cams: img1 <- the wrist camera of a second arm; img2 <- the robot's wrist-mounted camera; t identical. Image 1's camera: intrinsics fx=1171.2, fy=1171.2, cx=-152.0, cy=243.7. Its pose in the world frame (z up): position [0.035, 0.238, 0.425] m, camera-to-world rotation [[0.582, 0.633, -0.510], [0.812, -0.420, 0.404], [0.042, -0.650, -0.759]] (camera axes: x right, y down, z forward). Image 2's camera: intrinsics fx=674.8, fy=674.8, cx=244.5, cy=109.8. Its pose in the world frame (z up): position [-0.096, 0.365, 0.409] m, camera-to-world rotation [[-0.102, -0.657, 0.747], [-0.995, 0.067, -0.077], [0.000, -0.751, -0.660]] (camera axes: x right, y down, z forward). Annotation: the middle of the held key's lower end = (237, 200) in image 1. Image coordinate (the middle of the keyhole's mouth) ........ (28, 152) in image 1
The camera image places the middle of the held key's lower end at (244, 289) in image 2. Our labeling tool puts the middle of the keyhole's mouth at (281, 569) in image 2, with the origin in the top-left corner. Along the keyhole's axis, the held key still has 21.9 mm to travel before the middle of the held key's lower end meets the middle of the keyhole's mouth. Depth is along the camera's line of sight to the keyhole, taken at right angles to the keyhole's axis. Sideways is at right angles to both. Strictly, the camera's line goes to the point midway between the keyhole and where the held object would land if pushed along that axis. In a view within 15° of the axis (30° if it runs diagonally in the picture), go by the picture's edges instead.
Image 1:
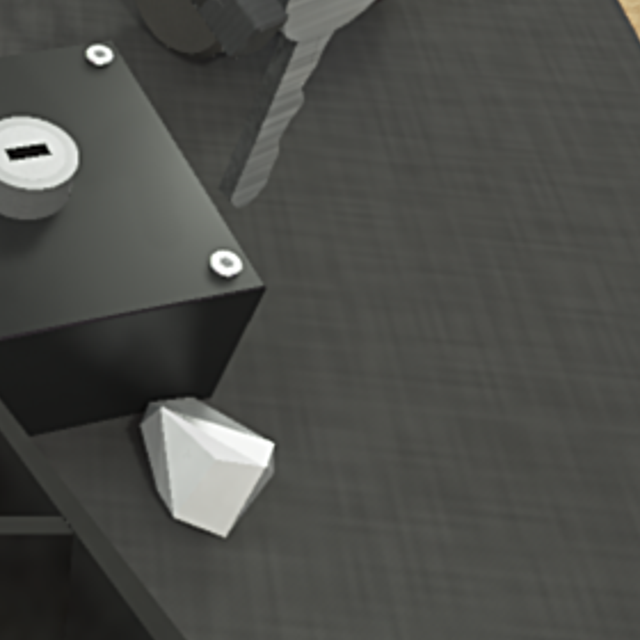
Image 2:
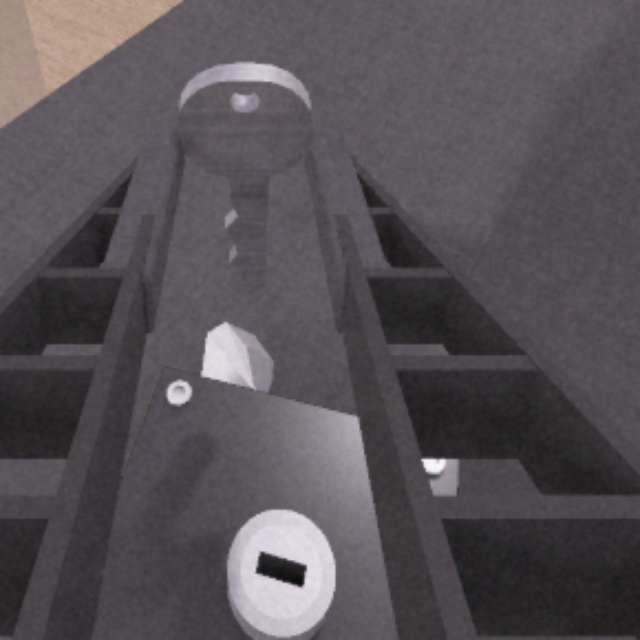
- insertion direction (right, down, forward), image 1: [-0.04, 0.65, 0.76]
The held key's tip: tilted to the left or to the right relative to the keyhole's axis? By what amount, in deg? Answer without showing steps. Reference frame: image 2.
0°
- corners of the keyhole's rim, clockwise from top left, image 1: (3, 149), (45, 142), (52, 155), (9, 162)
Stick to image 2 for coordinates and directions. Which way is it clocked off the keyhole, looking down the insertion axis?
Counterclockwise
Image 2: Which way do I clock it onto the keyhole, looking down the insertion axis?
Clockwise
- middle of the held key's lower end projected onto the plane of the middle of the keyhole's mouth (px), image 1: (197, 291)
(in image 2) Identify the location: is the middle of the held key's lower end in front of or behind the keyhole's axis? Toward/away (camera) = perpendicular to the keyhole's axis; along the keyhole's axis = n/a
behind
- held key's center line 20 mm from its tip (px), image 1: (281, 99)
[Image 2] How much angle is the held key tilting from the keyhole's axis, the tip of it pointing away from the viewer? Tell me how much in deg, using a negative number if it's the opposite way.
0
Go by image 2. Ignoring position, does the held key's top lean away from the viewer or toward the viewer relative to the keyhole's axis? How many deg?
0°
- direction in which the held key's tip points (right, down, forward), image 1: [-0.04, 0.65, 0.76]
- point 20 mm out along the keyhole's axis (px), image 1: (47, 66)
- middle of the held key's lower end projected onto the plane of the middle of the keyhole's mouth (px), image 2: (244, 350)
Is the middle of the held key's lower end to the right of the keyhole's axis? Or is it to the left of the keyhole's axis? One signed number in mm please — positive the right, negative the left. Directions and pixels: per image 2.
-8.2
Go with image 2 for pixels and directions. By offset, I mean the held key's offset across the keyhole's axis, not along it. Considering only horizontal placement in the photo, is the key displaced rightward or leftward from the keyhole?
It's displaced leftward.
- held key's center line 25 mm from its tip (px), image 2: (244, 200)
